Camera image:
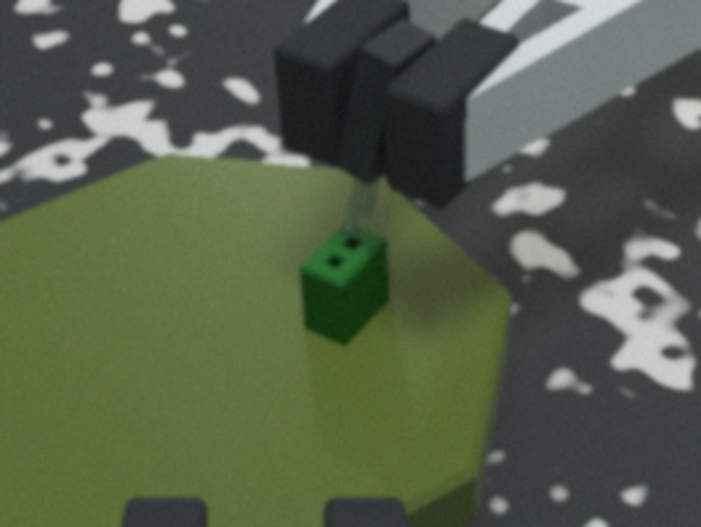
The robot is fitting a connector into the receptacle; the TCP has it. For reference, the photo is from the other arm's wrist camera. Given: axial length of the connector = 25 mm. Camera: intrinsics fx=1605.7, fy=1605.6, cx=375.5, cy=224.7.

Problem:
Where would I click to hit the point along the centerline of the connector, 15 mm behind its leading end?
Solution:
[382, 116]

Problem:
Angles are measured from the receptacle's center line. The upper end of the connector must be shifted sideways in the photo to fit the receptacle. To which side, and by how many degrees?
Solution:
Left, 12°

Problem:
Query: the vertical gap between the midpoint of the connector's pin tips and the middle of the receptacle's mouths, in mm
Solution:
2.2

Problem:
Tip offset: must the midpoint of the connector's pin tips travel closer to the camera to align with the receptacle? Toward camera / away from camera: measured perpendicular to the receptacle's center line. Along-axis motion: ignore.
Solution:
yes

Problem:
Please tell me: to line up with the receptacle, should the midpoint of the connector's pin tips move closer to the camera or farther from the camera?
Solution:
closer

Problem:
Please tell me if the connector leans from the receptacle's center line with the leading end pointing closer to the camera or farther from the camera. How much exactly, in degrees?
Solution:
1° farther

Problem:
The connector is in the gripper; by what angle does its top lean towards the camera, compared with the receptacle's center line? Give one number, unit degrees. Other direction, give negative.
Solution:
1

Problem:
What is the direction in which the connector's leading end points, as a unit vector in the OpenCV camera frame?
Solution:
[-0.18, 0.74, 0.64]

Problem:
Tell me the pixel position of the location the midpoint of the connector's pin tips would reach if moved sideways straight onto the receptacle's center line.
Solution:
[342, 236]

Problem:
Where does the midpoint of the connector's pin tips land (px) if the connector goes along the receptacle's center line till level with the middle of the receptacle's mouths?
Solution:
[359, 235]

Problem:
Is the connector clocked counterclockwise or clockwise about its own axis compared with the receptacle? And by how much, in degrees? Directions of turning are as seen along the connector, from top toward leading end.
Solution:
0°

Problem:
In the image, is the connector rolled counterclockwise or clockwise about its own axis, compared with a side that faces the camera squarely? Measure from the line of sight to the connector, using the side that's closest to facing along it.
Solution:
clockwise

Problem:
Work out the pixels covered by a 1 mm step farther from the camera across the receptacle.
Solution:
5.8

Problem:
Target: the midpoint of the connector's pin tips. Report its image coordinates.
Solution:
[358, 220]

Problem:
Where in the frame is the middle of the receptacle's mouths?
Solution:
[343, 251]
